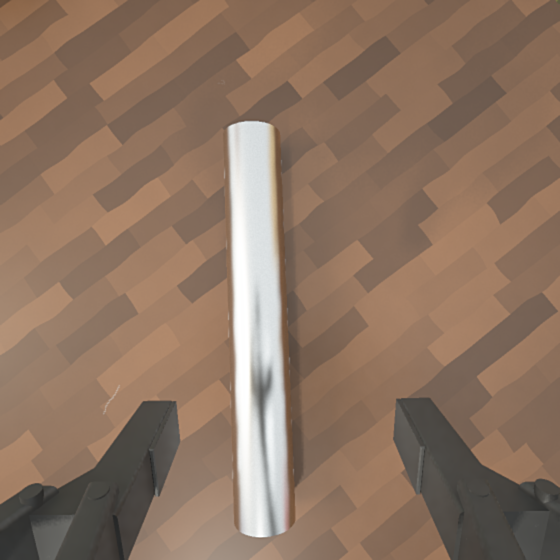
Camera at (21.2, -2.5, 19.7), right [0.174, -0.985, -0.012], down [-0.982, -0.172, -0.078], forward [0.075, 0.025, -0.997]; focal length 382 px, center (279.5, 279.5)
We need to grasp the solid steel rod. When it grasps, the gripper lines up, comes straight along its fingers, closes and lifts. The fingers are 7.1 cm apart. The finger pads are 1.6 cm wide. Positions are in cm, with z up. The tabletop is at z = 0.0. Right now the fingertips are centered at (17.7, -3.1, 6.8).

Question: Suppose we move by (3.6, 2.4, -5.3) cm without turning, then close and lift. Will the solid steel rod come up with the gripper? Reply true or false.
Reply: true
